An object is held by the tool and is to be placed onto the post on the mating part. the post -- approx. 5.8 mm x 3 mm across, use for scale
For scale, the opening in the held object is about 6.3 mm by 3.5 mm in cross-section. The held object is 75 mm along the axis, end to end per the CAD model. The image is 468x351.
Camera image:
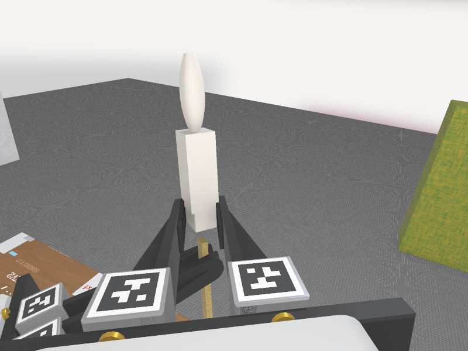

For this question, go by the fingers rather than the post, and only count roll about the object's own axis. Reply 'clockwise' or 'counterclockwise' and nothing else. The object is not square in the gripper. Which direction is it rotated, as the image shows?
counterclockwise
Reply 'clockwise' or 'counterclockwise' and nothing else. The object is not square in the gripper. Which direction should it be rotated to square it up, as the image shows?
clockwise
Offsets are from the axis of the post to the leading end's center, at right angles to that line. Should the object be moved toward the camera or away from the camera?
toward the camera
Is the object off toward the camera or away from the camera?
away from the camera
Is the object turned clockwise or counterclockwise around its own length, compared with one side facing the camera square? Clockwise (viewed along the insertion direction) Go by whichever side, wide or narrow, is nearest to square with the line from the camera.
Counterclockwise
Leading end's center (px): (201, 224)
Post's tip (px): (202, 240)
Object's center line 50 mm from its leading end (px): (193, 116)
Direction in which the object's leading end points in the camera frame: [0.03, 0.95, 0.31]
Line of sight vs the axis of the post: 60°
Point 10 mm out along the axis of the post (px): (200, 220)
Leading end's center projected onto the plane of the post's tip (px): (202, 237)
